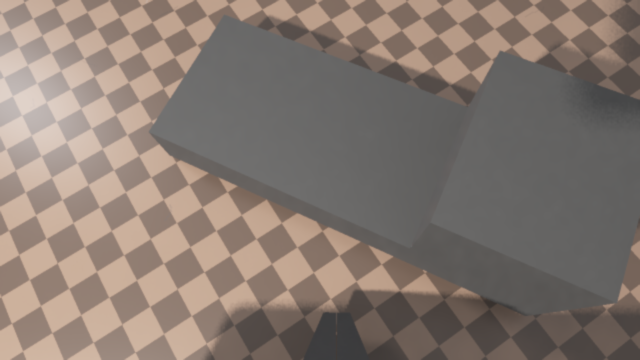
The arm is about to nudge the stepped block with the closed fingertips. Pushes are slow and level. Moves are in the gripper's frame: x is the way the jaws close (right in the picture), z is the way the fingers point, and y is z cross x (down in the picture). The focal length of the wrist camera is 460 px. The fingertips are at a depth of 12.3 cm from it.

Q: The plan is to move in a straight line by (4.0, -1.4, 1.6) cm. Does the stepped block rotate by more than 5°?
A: Yes
